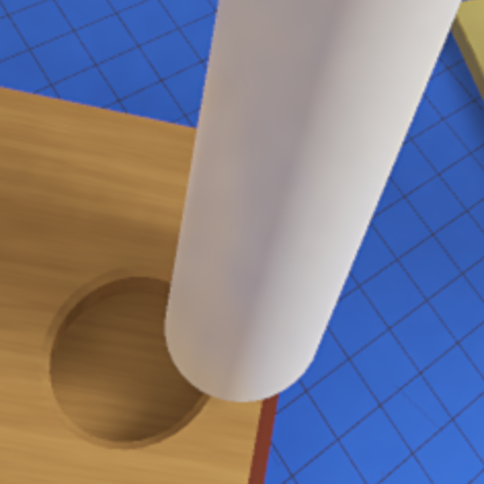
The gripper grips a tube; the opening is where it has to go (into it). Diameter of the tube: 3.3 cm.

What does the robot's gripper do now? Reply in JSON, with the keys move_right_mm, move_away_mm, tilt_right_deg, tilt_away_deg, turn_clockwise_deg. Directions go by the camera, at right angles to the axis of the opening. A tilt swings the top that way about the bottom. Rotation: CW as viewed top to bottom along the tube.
{"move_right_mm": -20.0, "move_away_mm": -10.0, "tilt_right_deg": 3, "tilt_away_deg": -5, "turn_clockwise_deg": 0}

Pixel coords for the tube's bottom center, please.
(244, 321)

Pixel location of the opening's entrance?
(134, 352)

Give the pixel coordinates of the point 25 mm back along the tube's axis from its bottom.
(260, 265)

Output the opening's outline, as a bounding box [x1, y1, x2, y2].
[49, 273, 214, 439]

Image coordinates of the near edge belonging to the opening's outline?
(104, 437)

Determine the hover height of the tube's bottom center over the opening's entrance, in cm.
0.6 cm

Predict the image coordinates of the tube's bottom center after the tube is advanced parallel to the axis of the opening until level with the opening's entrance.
(240, 330)

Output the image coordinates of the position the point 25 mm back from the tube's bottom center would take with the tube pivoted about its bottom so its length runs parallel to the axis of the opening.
(263, 276)
